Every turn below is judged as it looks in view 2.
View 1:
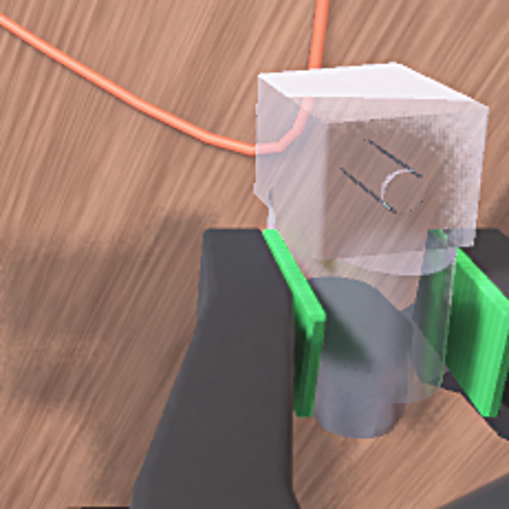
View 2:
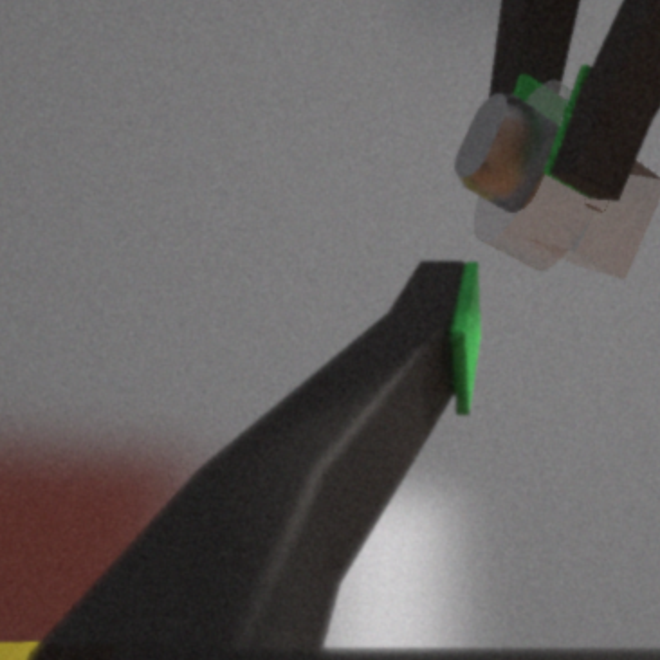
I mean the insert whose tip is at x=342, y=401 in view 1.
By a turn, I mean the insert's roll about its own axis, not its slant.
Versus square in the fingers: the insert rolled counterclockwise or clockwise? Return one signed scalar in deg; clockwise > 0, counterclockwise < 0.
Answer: 5.3
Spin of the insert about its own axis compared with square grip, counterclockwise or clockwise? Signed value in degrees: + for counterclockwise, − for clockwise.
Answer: -5.3
